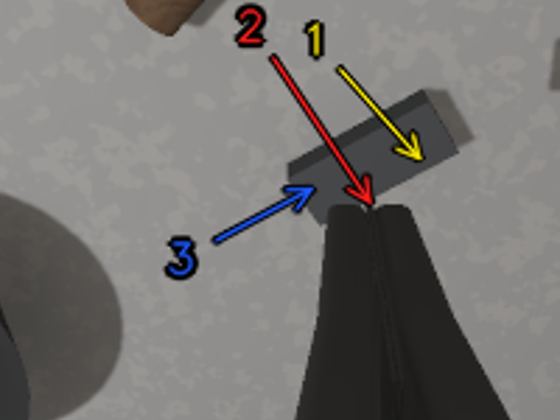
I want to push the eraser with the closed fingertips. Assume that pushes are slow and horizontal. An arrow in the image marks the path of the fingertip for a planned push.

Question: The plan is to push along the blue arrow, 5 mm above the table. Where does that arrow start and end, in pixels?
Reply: From [215, 240] to [311, 189]

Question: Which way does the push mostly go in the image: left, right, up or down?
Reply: right

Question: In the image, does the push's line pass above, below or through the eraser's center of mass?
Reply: Through it

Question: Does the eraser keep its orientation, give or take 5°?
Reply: Yes
